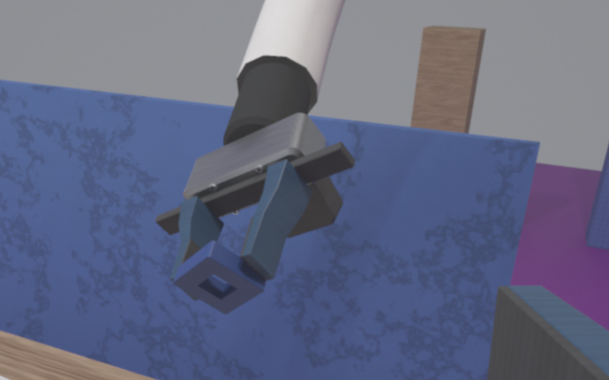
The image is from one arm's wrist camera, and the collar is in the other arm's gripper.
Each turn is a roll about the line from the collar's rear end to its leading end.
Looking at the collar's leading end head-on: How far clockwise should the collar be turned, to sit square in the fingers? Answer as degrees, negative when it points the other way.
+16
